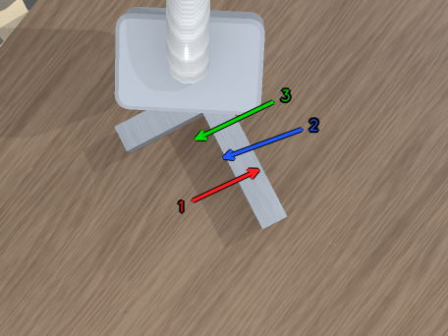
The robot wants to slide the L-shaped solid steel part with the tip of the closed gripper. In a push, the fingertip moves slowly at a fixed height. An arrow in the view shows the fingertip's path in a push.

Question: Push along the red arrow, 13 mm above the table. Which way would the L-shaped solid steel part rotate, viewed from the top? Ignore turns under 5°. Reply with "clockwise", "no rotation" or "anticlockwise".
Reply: anticlockwise
